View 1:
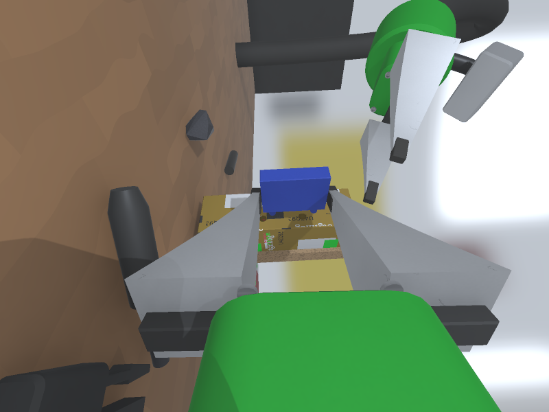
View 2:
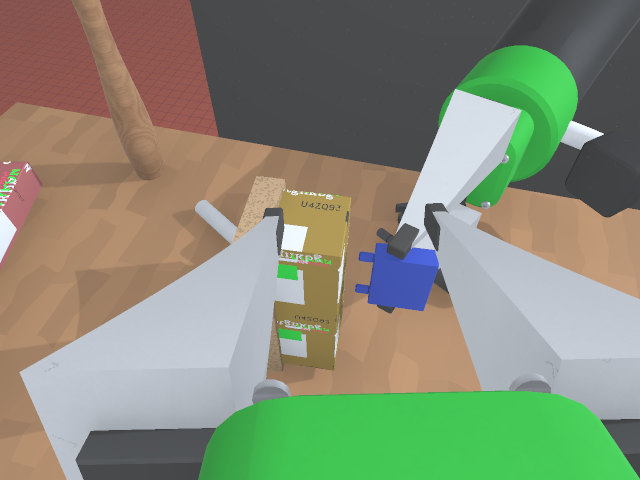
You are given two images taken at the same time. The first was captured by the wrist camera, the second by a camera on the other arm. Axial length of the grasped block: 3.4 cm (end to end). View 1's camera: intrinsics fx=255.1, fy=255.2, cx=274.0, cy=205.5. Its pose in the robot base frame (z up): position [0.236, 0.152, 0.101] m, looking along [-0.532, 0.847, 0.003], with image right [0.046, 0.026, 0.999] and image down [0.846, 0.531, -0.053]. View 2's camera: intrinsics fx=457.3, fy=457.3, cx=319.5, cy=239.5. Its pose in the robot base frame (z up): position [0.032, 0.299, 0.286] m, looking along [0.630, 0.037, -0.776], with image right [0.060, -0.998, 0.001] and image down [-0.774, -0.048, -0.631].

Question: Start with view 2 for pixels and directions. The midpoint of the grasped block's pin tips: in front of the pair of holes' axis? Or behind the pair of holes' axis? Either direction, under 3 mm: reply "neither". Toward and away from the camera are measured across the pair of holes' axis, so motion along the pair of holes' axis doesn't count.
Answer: in front
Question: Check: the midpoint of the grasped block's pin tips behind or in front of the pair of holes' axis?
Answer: in front
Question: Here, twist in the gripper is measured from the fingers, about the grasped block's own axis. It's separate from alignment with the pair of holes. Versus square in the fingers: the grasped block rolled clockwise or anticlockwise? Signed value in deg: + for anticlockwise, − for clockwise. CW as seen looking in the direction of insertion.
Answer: 2
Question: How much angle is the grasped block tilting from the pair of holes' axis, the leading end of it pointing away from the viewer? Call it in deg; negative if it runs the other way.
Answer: 0
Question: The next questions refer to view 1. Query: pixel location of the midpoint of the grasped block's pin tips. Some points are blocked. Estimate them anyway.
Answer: [292, 212]
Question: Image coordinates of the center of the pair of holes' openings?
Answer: [282, 217]
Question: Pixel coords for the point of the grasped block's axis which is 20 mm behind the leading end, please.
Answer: [293, 191]
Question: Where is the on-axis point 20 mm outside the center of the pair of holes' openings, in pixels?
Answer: [282, 197]
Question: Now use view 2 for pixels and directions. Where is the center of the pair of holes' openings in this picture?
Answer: [343, 280]
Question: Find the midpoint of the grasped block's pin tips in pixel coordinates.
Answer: [357, 272]
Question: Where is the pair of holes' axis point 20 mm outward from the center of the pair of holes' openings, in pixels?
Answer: [386, 286]
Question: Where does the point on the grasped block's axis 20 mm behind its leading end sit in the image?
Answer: [400, 278]
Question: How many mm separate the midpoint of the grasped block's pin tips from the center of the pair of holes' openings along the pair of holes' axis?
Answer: 6 mm
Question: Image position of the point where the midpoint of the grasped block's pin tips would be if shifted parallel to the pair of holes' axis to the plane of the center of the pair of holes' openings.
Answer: [344, 271]
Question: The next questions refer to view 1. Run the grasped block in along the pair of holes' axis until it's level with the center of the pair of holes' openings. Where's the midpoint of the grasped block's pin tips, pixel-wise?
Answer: [292, 217]
